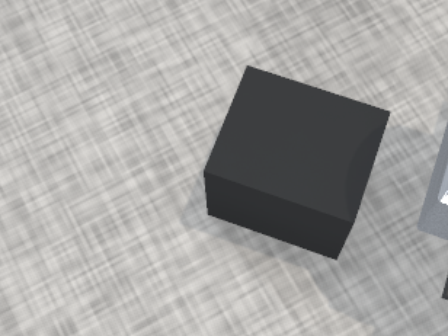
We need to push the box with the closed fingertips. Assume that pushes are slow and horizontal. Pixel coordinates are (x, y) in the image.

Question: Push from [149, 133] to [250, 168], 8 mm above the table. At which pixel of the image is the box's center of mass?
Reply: [293, 166]

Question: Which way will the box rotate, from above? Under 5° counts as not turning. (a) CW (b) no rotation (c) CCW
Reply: b
